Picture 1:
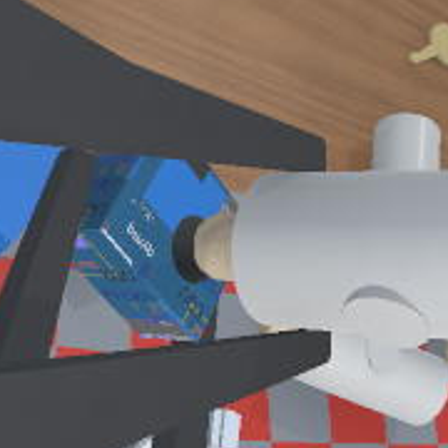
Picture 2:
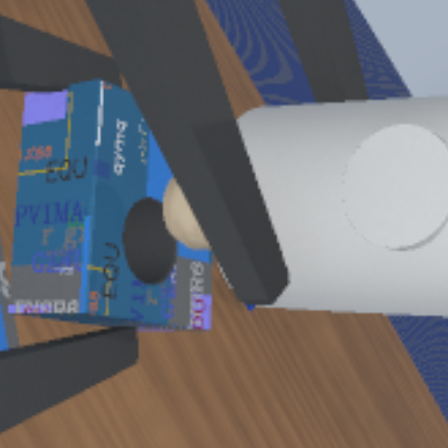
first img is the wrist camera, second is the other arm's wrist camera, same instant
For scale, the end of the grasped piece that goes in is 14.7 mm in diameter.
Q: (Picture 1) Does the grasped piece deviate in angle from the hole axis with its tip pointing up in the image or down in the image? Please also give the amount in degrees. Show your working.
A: Tip at x=209, y=245
50 mm back along its center line: x=422, y=254
If it were straight, that would be at x=414, y=241
The difference has a component of 13.0 px down in the image
At about 5.21 px/mm, that's 13.0 / 5.21 = 2.5 mm
Its rear end leans asin(2.5 / 50) = 3° that way, so its tip points up in the image
=> Up, 3 deg

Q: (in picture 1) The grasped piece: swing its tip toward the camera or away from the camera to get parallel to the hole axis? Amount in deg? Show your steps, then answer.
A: Tip at x=209, y=245
50 mm back along its center line: x=422, y=254
If it were straight, that would be at x=414, y=241
The difference has a component of 8.4 px away from the camera
At about 2.36 px/mm, that's 8.4 / 2.36 = 3.6 mm
Its rear end leans asin(3.6 / 50) = 4° that way, so its tip points toward the camera
=> Away, 4 deg

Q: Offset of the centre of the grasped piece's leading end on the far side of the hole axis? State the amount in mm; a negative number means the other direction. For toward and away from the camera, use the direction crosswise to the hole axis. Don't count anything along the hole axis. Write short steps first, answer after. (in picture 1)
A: Picture 1: tip at x=209, y=245, hole at x=194, y=249
Picture 2: tip at x=184, y=206, hole at x=151, y=241
Let g be the gap along the axis, d the offset away from picture 1's camera, and s the offset downward in picture 1
s ≈ -0.7 mm
In picture 1 it looks 3.3 mm out along the axis: 0.76 g + 0.65 d = 3.3
In picture 2 it looks -5.5 mm across the axis (down is positive): 0.88 d + 0.48 s = -5.5
Solving: g = 9.4 mm, d = -5.9 mm
=> -5.9
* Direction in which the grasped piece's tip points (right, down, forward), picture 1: [-0.92, 0.03, 0.39]
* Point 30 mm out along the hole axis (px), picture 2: x=298, y=229
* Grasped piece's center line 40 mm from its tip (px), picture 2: x=399, y=206
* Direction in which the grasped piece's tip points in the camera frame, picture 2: [-0.81, 0.07, 0.59]
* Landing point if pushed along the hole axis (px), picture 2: x=141, y=210
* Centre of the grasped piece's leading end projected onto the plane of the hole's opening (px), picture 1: x=177, y=246

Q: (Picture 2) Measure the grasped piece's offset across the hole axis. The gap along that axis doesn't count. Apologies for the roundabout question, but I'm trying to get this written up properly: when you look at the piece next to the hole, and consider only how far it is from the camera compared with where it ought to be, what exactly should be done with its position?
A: Move it farther from the camera
